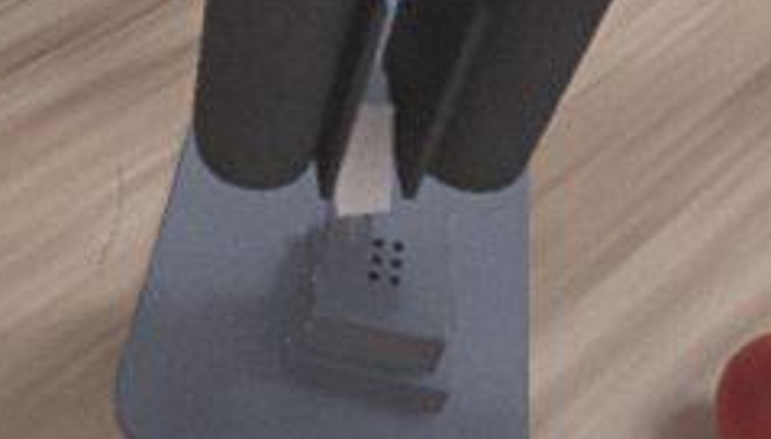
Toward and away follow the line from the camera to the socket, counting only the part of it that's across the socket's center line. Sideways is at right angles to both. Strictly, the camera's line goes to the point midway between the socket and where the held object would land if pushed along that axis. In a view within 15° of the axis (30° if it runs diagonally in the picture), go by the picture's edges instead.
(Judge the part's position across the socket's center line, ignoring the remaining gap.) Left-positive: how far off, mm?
4 mm
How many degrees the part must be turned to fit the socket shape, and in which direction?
15° clockwise
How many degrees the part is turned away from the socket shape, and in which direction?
15° counterclockwise
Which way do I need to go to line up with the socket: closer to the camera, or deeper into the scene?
Closer to the camera.
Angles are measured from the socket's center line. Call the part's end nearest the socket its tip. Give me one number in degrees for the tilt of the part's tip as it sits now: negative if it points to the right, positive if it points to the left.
-8°
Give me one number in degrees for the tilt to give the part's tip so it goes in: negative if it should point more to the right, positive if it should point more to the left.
+8°
